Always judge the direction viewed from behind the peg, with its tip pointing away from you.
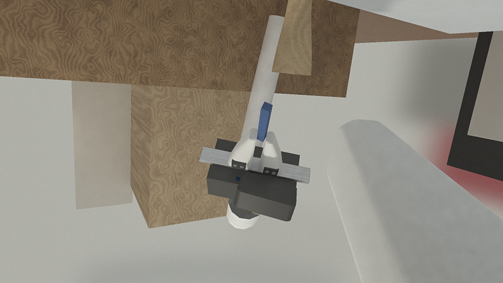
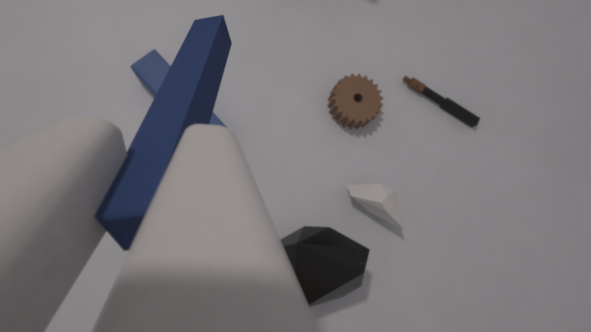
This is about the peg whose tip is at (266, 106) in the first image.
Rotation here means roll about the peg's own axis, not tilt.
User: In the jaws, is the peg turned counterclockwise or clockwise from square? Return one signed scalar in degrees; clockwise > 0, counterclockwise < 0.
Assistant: -14.1
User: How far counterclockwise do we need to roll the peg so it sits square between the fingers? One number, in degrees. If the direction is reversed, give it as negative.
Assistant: -14.1
